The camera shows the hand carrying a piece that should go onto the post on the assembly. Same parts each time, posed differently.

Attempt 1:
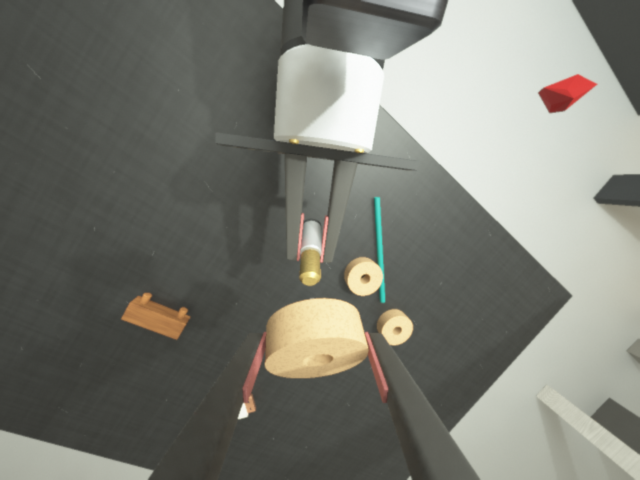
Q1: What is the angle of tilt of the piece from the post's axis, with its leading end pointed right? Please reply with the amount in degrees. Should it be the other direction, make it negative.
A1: -7
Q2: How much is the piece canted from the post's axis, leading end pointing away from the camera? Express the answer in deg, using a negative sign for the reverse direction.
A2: 0
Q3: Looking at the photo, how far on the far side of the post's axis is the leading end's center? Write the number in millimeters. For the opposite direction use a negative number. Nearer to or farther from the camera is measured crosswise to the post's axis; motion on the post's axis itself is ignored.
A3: -8
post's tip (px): (309, 281)
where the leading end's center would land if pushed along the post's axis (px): (314, 272)

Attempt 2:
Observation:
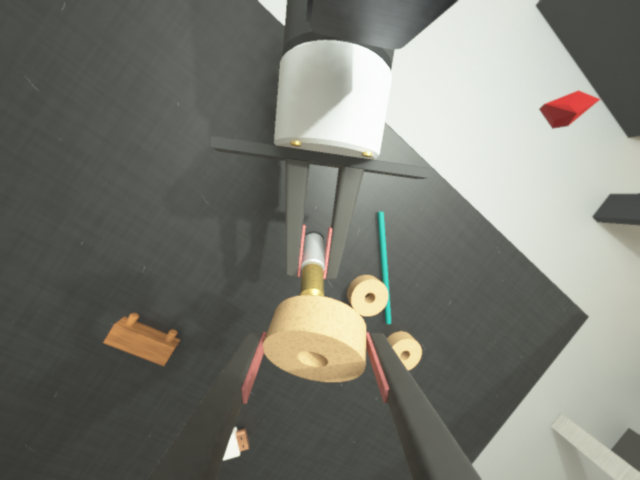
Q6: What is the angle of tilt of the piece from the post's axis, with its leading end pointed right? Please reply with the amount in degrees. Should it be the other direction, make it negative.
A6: 10
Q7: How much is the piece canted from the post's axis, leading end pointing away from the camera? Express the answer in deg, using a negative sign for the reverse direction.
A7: 0
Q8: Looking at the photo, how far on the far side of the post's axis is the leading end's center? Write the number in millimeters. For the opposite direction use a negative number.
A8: 0
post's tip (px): (311, 299)
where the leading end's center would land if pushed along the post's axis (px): (319, 299)

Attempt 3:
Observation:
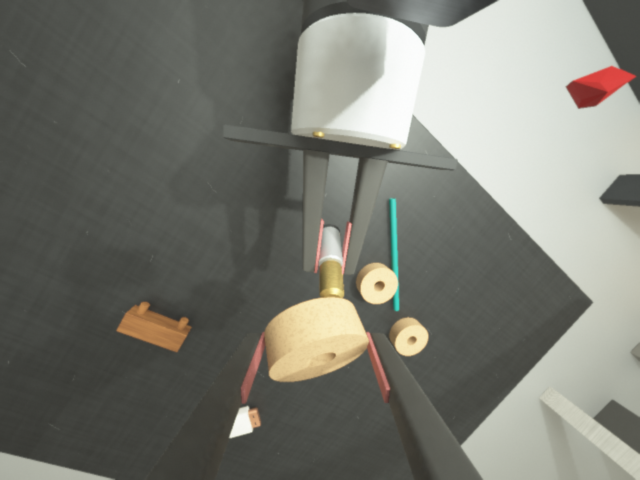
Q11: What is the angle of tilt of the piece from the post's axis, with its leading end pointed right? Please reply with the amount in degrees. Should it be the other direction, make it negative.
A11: -16
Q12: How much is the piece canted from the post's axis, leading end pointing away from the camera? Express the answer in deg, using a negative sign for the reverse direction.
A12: -1
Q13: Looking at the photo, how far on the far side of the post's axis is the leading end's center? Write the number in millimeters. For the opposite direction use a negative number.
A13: 1
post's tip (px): (332, 298)
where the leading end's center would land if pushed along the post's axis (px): (311, 299)

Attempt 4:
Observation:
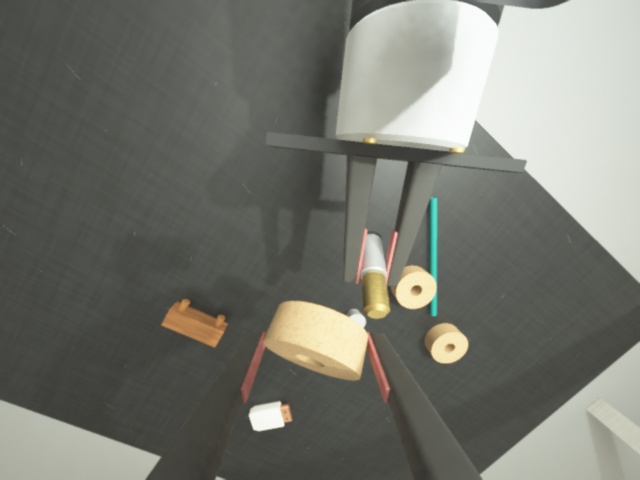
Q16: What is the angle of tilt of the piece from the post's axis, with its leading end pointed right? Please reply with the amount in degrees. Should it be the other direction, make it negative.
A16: 14
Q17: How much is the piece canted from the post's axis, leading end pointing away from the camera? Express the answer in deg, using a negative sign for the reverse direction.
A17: -5
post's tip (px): (376, 314)
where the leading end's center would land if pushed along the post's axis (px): (322, 311)

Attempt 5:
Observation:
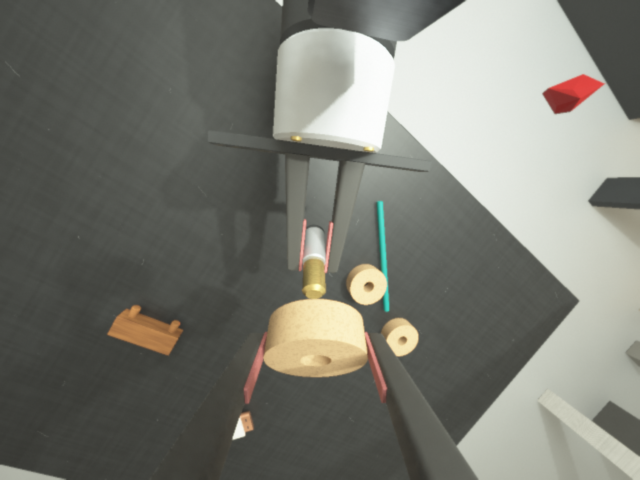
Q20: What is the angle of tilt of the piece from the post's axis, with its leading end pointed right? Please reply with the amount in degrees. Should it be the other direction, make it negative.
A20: 1
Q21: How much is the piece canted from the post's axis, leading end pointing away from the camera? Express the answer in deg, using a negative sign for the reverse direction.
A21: -1
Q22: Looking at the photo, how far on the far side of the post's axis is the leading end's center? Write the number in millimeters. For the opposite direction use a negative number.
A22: -1
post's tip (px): (313, 294)
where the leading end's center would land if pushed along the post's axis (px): (315, 292)

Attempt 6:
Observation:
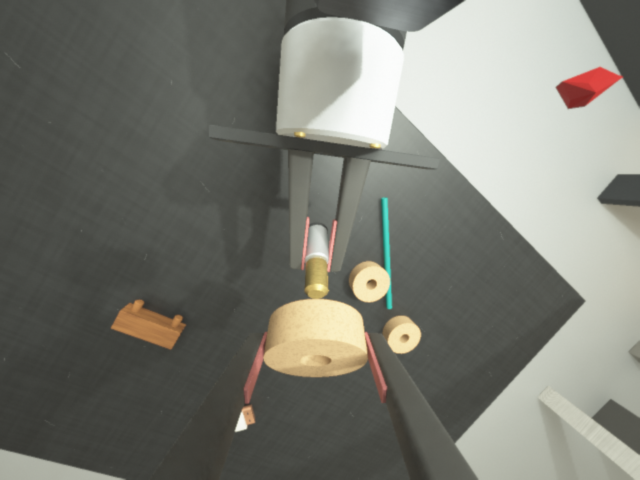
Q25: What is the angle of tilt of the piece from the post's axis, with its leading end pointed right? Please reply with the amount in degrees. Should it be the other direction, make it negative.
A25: 0
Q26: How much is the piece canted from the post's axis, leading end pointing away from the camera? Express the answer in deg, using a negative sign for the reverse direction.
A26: 0
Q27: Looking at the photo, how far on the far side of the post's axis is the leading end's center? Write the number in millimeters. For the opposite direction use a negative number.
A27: 0
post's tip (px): (316, 294)
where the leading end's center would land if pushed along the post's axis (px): (316, 294)

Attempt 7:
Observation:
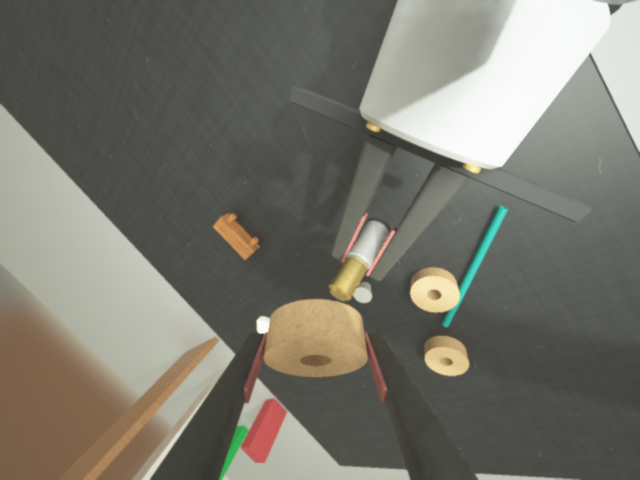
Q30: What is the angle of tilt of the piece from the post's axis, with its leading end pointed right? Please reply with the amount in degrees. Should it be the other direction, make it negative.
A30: -29
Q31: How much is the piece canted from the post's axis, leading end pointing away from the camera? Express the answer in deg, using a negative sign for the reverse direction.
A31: 20
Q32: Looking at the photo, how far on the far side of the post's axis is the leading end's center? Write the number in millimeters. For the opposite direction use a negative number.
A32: 0
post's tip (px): (337, 295)
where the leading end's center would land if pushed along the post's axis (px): (334, 293)

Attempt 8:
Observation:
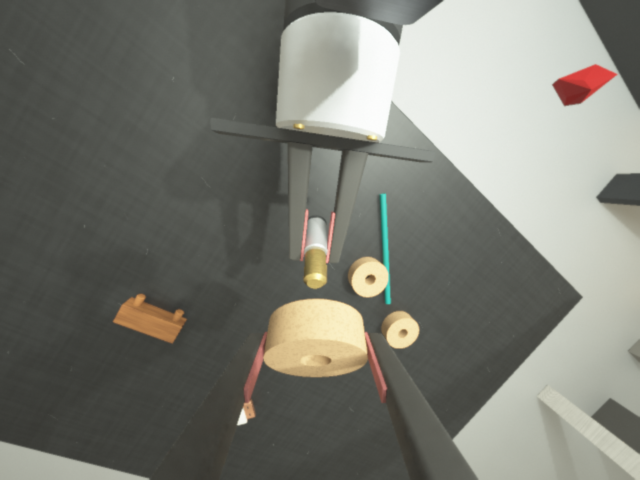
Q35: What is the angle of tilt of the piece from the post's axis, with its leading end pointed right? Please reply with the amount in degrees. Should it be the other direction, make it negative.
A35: 0
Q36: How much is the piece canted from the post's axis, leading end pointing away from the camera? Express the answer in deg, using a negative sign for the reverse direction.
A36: 0
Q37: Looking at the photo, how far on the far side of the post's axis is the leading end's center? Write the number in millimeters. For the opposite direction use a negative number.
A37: 1
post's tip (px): (315, 283)
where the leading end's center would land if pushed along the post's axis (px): (316, 285)
